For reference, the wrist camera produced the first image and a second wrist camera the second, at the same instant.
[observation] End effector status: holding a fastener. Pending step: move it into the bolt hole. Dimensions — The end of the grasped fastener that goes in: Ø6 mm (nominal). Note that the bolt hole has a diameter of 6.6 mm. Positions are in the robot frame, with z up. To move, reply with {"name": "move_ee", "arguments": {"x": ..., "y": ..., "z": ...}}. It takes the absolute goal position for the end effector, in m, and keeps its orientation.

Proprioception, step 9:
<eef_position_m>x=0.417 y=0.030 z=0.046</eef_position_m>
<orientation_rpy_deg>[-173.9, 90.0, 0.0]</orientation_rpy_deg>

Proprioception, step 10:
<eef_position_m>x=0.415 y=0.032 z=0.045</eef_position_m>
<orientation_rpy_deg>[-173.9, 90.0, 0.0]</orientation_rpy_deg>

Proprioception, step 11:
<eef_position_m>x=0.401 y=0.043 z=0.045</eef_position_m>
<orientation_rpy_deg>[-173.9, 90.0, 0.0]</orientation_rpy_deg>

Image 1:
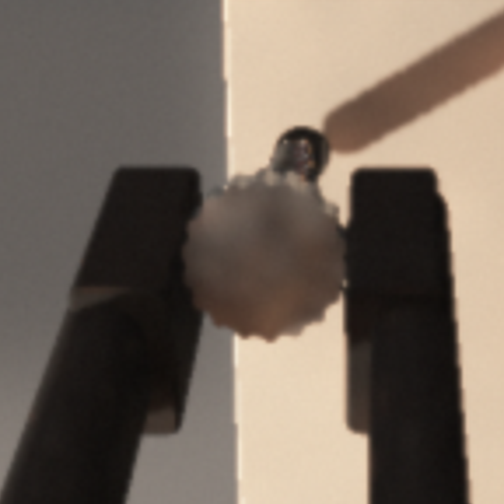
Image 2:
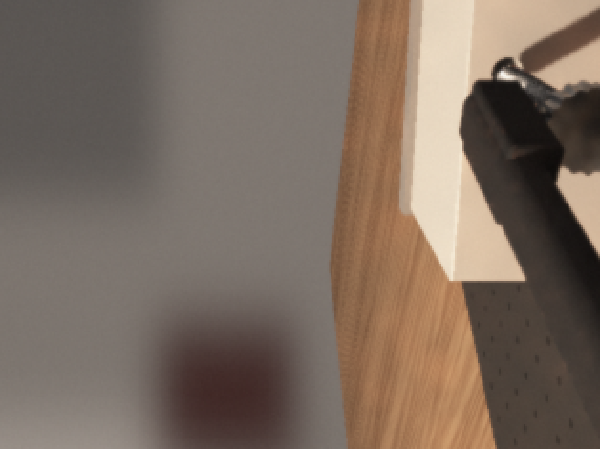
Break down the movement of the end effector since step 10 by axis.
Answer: x=-0.014 y=0.011 z=0.000
